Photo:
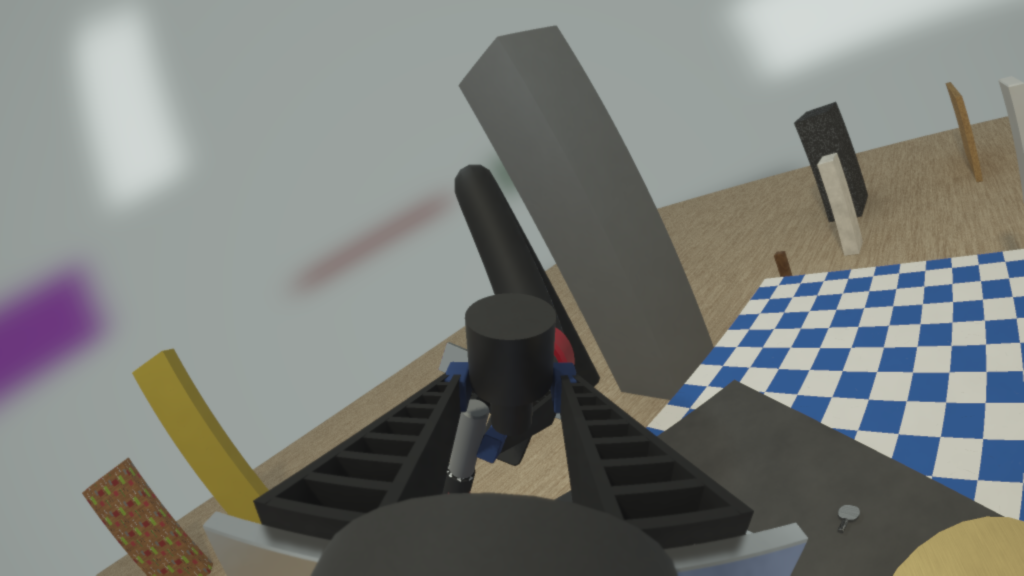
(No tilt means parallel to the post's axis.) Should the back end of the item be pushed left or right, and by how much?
Right, 13°
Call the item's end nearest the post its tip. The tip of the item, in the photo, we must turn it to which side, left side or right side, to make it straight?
left
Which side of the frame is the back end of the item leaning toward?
Left
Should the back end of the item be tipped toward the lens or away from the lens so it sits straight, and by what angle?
Away from the lens, 3°
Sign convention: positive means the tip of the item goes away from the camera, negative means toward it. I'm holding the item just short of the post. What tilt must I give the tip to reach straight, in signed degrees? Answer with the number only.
-3
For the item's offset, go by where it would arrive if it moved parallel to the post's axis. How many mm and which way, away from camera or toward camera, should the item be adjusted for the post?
5.4 mm away from the camera.
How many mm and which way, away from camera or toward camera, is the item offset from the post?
5.4 mm toward the camera.
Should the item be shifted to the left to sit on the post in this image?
Yes
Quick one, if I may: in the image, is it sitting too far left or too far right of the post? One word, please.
right
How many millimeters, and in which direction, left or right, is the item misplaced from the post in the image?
16.6 mm, right
